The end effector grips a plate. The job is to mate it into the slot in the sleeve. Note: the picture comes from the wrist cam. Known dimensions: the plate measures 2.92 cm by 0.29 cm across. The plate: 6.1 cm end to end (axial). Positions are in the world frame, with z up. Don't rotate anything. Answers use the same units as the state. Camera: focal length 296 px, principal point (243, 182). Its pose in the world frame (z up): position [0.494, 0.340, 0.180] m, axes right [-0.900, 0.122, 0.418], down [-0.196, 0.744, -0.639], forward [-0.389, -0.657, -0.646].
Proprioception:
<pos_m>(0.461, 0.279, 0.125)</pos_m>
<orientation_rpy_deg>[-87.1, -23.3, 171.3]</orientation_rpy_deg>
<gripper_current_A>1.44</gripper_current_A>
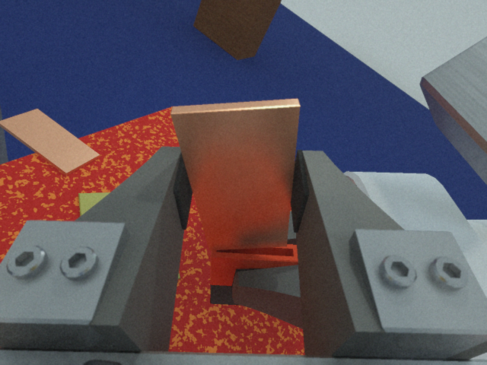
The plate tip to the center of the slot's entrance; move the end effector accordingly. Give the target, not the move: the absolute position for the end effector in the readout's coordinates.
(0.457, 0.280, 0.124)
